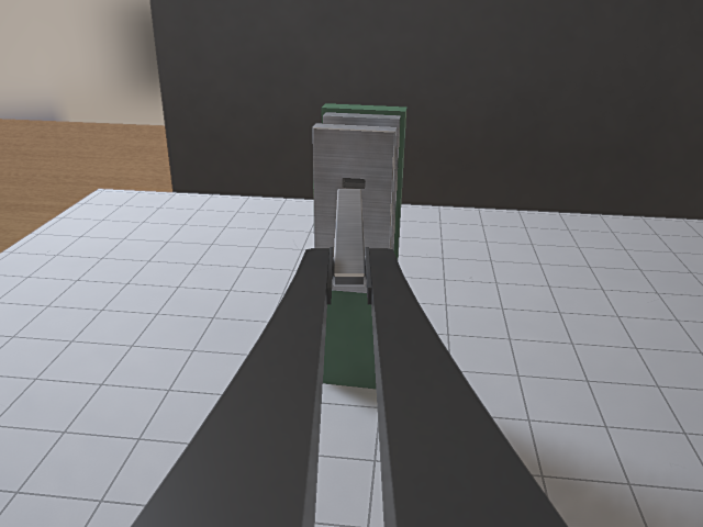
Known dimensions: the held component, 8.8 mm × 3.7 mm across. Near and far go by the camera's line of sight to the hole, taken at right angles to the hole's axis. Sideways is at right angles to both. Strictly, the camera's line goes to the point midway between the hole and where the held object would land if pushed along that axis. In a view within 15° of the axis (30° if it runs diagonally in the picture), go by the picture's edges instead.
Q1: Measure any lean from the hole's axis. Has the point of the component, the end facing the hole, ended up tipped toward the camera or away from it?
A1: Away from it
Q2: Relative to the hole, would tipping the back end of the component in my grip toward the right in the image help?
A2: No
